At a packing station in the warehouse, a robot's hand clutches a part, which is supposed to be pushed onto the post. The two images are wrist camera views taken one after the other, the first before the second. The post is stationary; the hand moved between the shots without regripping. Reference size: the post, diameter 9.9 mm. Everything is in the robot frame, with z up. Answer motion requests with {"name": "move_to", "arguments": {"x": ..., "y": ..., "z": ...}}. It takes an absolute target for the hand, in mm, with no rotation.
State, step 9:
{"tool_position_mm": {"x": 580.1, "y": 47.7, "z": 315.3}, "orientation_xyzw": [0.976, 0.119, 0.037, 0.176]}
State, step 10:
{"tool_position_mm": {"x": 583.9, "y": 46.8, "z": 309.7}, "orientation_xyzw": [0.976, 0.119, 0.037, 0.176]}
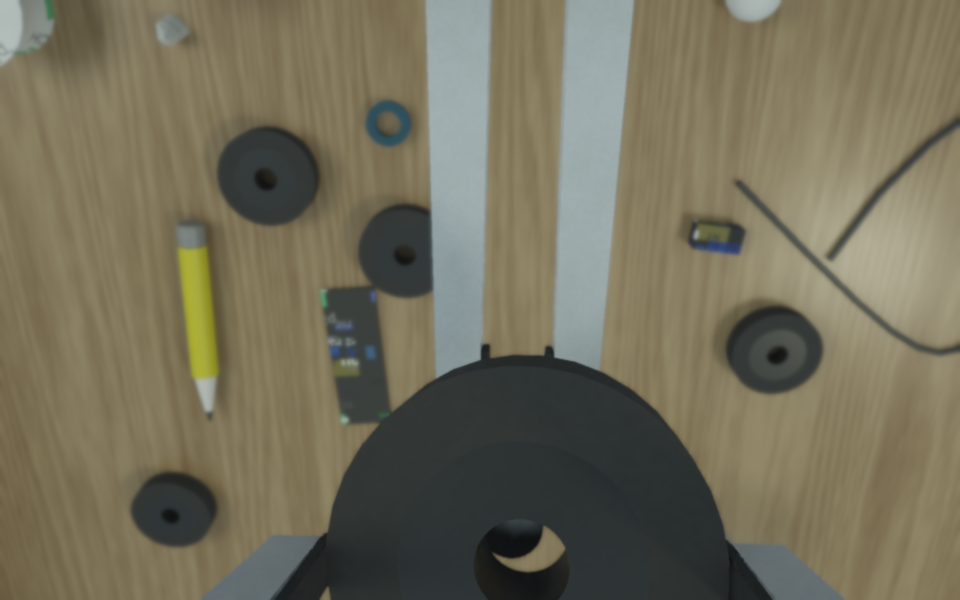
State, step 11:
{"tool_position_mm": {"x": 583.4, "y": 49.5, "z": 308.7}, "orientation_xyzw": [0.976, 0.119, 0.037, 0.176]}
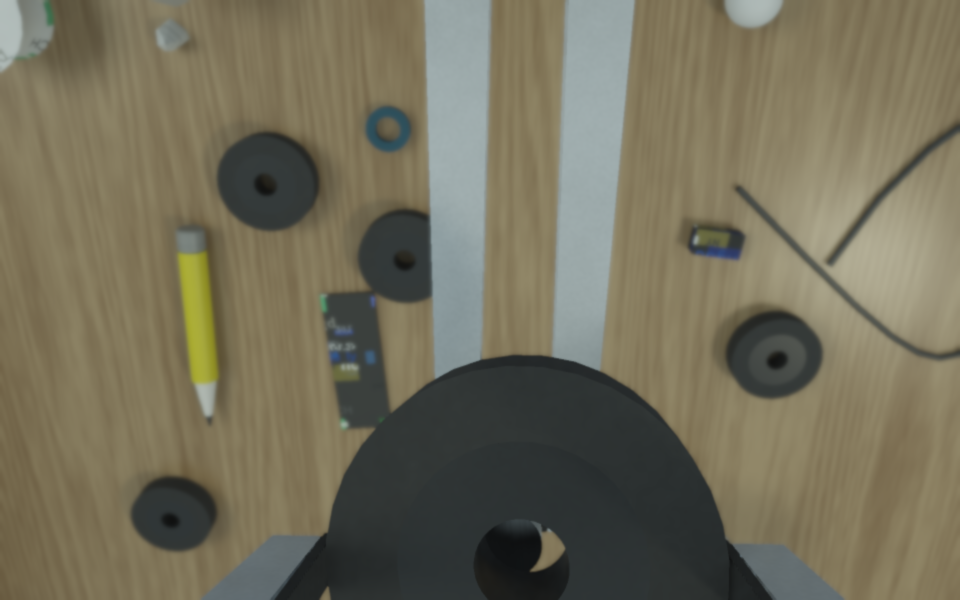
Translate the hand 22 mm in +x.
{"name": "move_to", "arguments": {"x": 605.4, "y": 49.5, "z": 308.7}}

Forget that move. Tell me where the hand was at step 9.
{"x": 580.1, "y": 47.7, "z": 315.3}
